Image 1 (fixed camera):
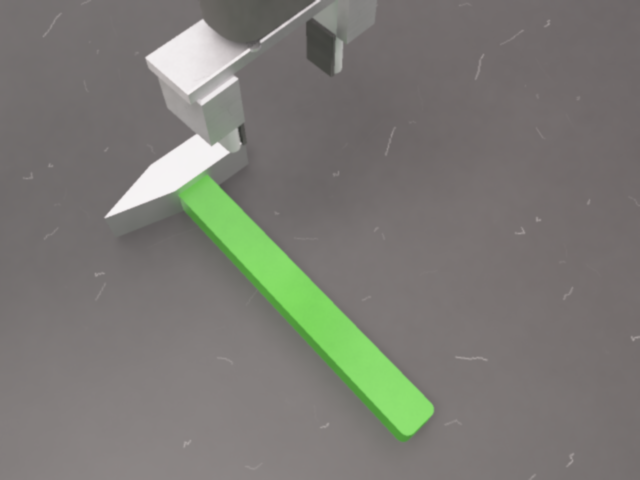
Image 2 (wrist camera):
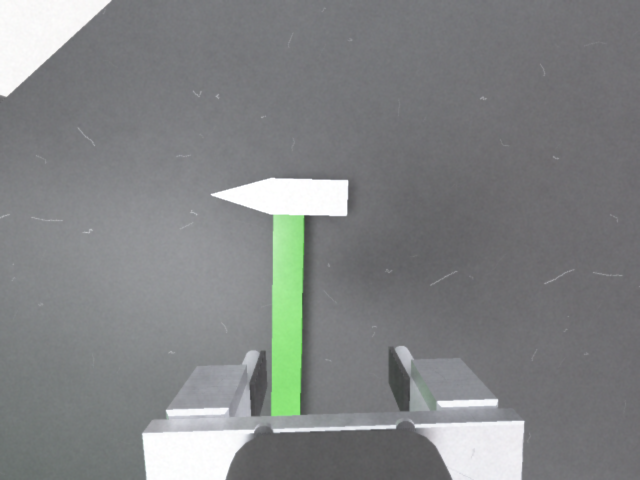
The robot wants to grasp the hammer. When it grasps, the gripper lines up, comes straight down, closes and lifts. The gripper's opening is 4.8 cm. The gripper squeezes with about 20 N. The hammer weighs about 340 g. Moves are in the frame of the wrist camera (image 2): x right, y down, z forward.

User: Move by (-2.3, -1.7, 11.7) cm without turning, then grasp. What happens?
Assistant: It's held firmly, and lifts cleanly.

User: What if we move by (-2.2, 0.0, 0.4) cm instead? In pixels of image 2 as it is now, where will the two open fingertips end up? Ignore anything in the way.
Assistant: (213, 364) and (331, 361)

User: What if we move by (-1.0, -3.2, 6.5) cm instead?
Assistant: (267, 271) and (348, 269)

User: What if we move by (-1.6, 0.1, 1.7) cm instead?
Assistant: (237, 356) and (345, 352)
